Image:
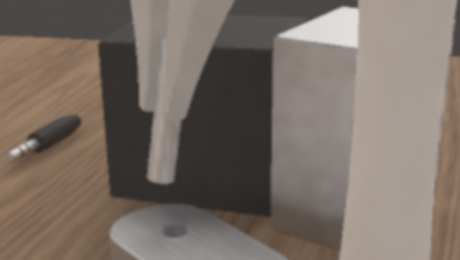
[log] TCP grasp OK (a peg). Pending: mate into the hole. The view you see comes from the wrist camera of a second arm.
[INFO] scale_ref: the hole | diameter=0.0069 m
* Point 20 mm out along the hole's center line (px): (171, 157)
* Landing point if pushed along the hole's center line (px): (162, 222)
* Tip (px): (160, 178)
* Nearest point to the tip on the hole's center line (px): (172, 186)
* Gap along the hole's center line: 12.2 mm
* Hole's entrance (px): (174, 231)
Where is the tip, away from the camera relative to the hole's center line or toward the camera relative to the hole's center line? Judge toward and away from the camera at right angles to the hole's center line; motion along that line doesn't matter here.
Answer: Away
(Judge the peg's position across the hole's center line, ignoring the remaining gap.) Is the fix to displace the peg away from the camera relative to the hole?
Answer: No
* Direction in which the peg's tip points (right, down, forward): [-0.09, 0.92, 0.38]
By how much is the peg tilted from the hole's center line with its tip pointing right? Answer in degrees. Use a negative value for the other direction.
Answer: -9
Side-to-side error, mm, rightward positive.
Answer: -2.9 mm
